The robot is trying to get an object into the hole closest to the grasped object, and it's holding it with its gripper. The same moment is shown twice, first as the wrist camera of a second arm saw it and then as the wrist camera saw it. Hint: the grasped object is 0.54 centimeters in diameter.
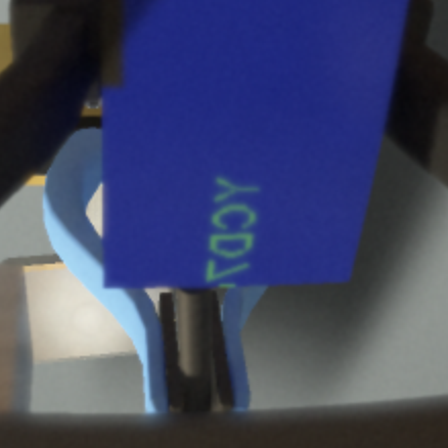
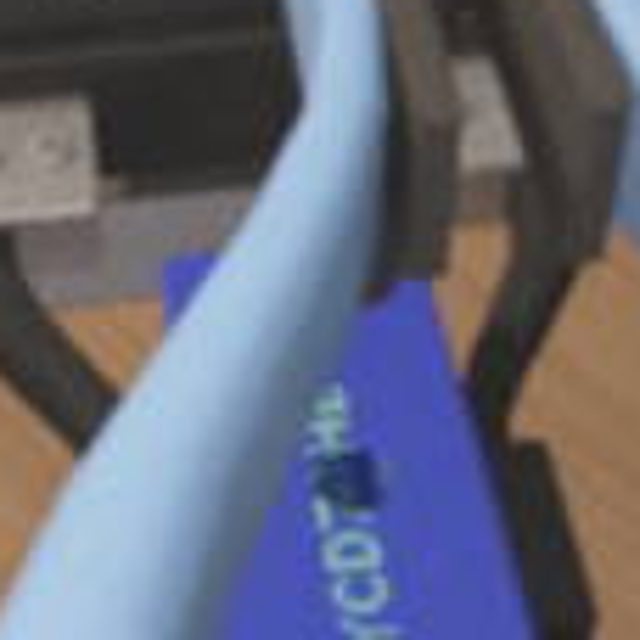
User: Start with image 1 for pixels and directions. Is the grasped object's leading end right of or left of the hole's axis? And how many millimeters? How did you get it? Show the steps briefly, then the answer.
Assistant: Tip at (193, 280), hole at (215, 137)
Gap along the axis ≈ 28.6 mm
Pushed straight in, it lands at (206, 126)
Its miss has a component of 9.3 px left
Scale that way ≈ 7.81 px/mm
Offset = 9.3 / 7.81 = 1.2 mm
So: 1.2 mm left
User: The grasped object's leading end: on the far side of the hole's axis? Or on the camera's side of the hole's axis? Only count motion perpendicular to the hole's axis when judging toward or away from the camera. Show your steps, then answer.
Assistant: Image 1: tip at (193, 280), hole at (215, 137)
Image 2: tip at (360, 276), hole at (354, 476)
Let g be the gap along the axis, d the offset away from image 1's camera, and s the offset to the right in image 1
s ≈ -1.2 mm
In image 1 it looks 21.7 mm out along the axis: 0.8 g - 0.6 d = 21.7
In image 2 it looks -0.3 mm across the axis (right is positive): 0.37 d + 0.93 s = -0.3
Solving: g = 28.8 mm, d = 2.2 mm
So: far side
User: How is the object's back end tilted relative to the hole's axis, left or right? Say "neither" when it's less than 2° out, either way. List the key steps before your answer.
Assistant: Tip at (193, 280)
30 mm back along its center line: (196, 387)
If it were straight, that would be at (182, 399)
The difference has a component of 12.2 px right
At about 5.81 px/mm, that's 12.2 / 5.81 = 2.1 mm
Its back end leans asin(2.1 / 30) = 4° that way, so its tip points left
So: right
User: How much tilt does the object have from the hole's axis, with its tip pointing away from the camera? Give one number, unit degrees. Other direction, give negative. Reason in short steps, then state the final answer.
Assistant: Tip at (193, 280)
30 mm back along its center line: (196, 387)
If it were straight, that would be at (182, 399)
The difference has a component of 12.4 px away from the camera
At about 4.53 px/mm, that's 12.4 / 4.53 = 2.7 mm
Its back end leans asin(2.7 / 30) = 5° that way, so its tip points towards the camera
So: -5
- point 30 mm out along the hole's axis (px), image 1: (200, 298)
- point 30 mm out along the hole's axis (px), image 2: (366, 238)
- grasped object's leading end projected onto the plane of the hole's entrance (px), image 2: (349, 502)
